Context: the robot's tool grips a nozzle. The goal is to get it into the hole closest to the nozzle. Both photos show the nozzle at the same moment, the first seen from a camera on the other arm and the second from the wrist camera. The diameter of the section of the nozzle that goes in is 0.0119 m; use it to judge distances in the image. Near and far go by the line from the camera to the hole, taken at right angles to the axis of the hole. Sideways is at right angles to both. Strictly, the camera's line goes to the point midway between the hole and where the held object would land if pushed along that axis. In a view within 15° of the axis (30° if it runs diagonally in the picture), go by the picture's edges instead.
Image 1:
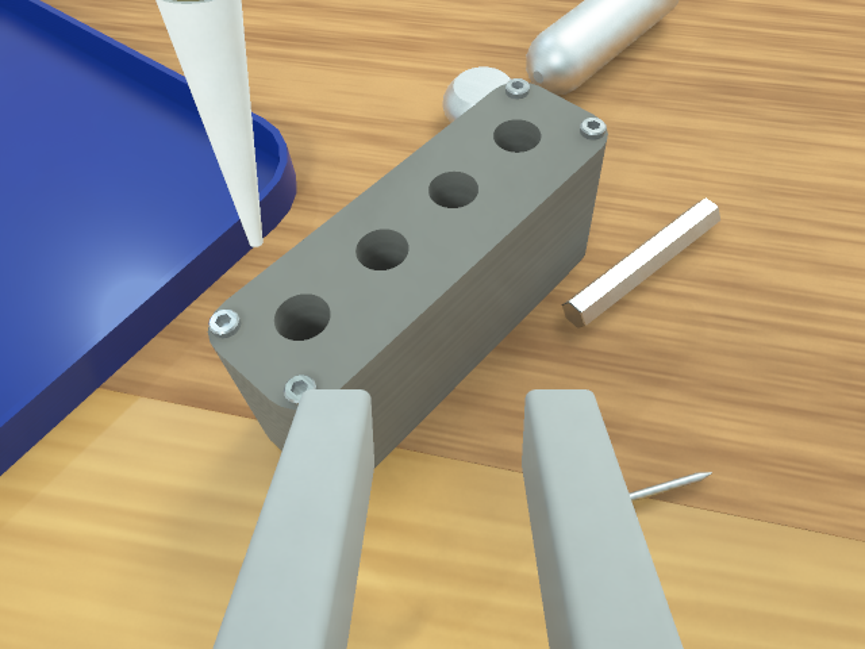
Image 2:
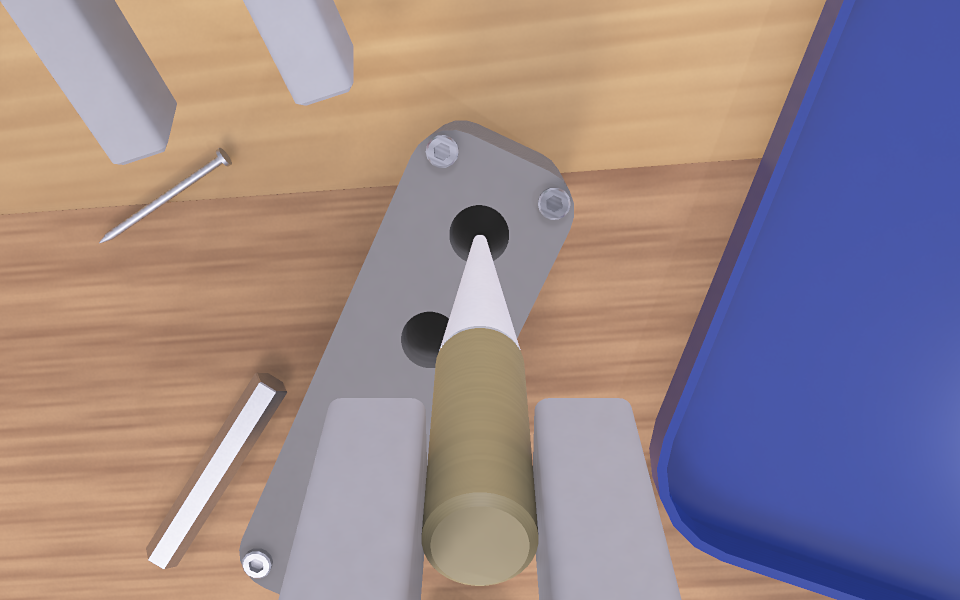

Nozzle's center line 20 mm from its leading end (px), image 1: [234, 147]
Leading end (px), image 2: [479, 241]
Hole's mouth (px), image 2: [479, 234]
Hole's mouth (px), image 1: [302, 316]
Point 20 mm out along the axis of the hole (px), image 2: [476, 251]
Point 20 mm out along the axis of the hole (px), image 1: [280, 260]
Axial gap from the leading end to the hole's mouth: 29.3 mm
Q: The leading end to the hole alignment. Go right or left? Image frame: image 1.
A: Right
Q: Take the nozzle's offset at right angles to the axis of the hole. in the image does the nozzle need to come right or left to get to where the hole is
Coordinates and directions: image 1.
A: right
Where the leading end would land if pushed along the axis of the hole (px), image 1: [291, 328]
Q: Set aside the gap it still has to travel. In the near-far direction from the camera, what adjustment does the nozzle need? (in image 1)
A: Move it farther from the camera.
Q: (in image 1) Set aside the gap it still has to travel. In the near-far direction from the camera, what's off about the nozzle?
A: It's too near the camera.
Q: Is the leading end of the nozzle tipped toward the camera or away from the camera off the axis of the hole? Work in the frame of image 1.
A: Toward
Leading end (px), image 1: [256, 243]
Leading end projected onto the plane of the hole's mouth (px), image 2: [483, 218]
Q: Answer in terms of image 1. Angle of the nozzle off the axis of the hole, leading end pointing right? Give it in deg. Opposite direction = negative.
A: -7
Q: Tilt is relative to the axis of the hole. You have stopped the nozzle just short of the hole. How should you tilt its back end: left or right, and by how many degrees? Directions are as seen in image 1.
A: Left, 7°
